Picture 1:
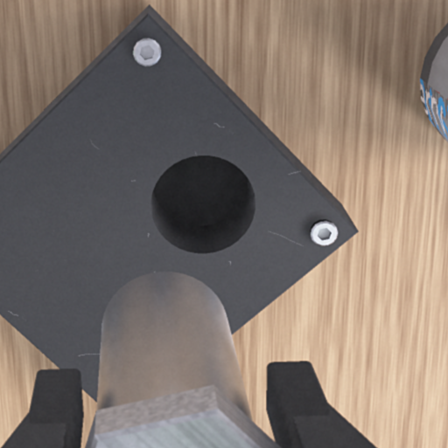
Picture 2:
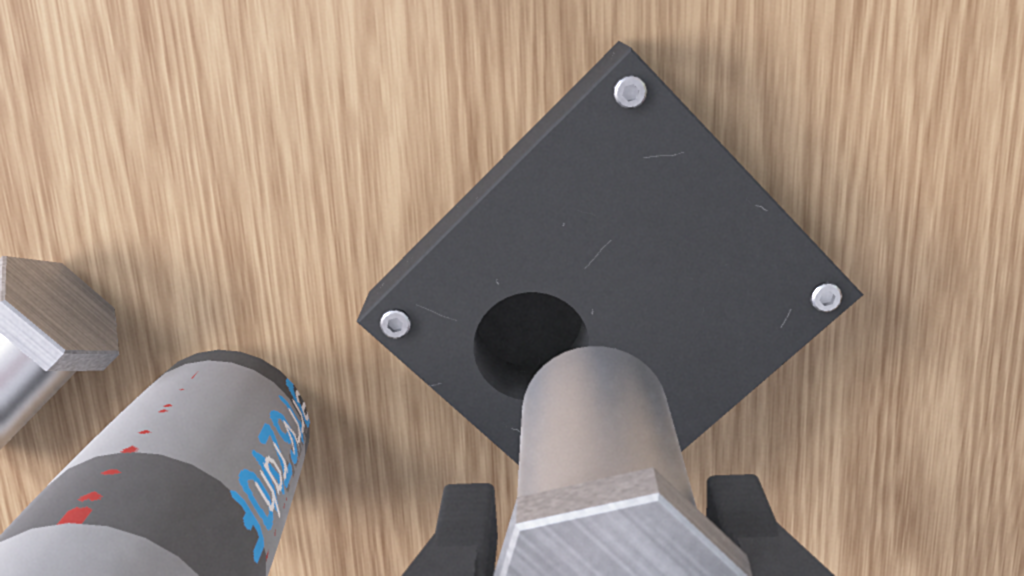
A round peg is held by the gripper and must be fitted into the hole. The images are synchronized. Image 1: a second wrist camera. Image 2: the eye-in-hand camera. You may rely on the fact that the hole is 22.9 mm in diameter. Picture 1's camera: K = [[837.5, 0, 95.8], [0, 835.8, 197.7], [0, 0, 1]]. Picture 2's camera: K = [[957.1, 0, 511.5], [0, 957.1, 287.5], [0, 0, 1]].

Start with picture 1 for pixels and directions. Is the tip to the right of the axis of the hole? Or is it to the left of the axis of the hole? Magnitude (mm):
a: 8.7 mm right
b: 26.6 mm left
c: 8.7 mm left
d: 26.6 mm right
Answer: c
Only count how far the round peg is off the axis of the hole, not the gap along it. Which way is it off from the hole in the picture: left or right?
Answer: Left
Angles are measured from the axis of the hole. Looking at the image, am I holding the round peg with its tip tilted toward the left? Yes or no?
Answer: Yes
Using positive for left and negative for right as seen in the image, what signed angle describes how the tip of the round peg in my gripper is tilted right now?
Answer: 2°
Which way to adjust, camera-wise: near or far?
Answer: Near.
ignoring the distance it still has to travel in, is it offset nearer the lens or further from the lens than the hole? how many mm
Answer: further from the lens, 6.5 mm
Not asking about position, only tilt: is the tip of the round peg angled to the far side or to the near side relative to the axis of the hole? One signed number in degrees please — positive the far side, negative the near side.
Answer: 0
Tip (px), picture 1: (164, 329)
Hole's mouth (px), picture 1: (202, 205)
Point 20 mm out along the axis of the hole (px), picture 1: (207, 238)
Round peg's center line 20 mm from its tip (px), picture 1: (170, 391)
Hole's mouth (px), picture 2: (531, 347)
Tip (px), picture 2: (594, 413)
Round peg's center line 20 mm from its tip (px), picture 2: (601, 481)
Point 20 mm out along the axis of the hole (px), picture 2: (534, 389)
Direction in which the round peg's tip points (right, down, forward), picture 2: [0.04, -0.31, 0.95]
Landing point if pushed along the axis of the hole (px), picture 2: (573, 312)
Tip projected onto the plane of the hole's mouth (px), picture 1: (164, 235)
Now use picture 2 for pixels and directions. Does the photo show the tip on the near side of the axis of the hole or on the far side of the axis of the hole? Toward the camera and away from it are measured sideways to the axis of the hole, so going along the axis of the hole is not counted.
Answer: Near side
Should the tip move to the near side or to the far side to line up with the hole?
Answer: Far side
